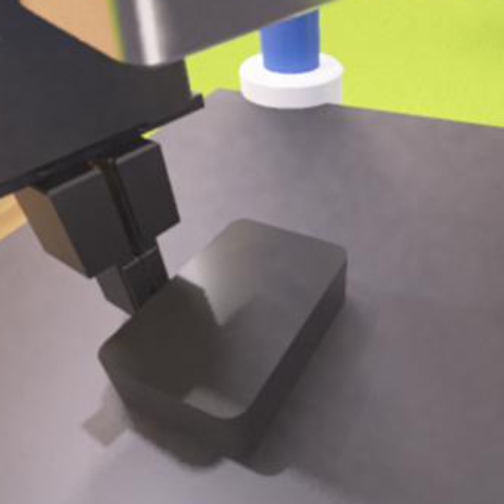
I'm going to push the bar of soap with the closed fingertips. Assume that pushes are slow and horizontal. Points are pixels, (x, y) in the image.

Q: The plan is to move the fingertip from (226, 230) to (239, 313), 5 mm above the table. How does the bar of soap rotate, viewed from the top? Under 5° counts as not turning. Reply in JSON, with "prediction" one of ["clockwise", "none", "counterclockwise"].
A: {"prediction": "clockwise"}
